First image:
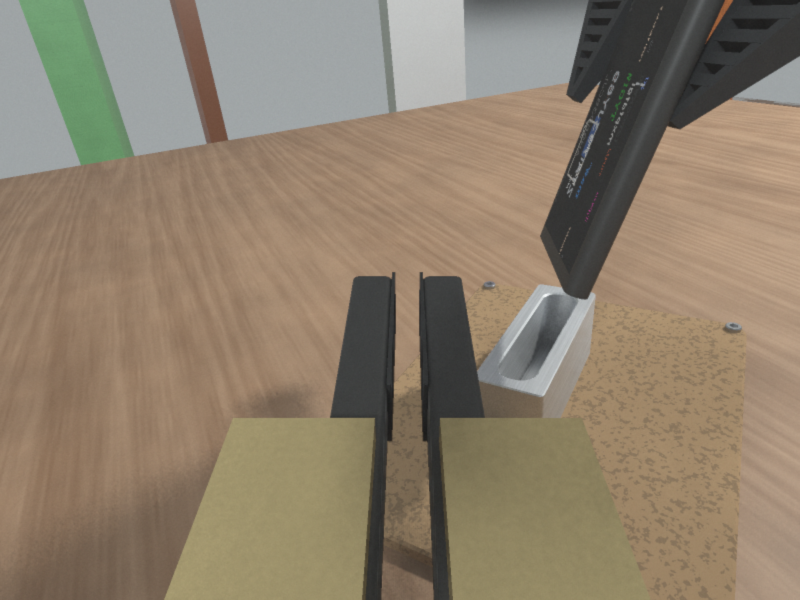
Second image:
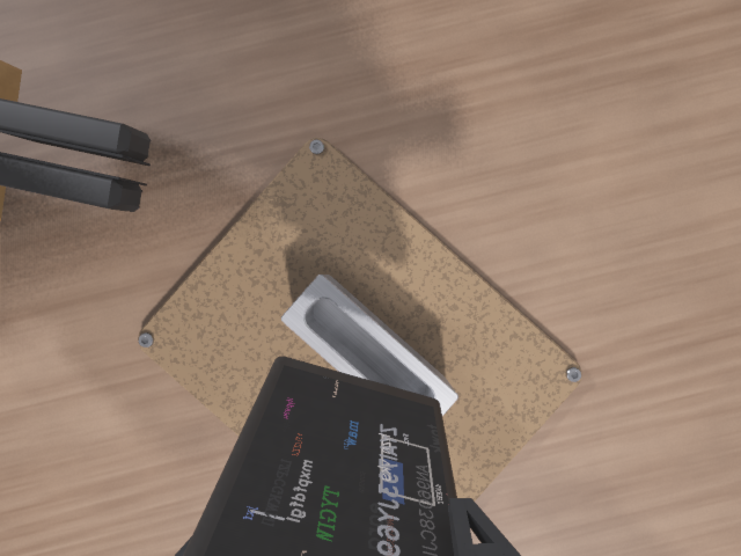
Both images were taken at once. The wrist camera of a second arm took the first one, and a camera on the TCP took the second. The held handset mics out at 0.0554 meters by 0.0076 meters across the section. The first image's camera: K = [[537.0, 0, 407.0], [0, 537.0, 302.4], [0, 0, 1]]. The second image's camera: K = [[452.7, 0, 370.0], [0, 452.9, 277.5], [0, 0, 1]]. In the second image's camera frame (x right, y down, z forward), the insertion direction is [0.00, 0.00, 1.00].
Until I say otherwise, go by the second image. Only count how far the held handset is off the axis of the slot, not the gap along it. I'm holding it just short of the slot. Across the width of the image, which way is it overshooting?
To the left.
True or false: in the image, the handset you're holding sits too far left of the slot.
True
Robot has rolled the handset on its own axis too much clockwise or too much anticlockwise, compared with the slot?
anticlockwise
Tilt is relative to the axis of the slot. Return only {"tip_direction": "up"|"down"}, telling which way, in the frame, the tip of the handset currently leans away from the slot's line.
{"tip_direction": "up"}
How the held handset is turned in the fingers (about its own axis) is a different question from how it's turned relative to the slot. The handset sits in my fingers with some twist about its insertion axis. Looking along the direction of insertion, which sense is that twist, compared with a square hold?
Clockwise
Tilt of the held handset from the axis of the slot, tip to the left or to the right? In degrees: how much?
right, 2°
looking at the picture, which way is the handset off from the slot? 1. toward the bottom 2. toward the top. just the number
1
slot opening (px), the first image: [540, 330]
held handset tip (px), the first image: [560, 263]
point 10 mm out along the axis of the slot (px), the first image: [541, 307]
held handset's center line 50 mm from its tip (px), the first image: [624, 111]
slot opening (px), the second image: [369, 357]
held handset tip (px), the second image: [357, 387]
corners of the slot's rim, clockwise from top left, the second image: [321, 292], [440, 397], [417, 423], [298, 318]
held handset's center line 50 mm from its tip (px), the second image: [342, 516]
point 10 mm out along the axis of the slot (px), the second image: [369, 362]
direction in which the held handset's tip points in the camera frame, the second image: [0.04, -0.33, 0.94]
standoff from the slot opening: 28.3 mm
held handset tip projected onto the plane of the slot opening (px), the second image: [359, 369]
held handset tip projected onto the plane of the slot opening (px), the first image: [556, 334]
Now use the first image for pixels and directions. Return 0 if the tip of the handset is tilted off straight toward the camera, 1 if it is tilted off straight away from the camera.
0
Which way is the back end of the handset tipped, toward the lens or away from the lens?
Away from the lens
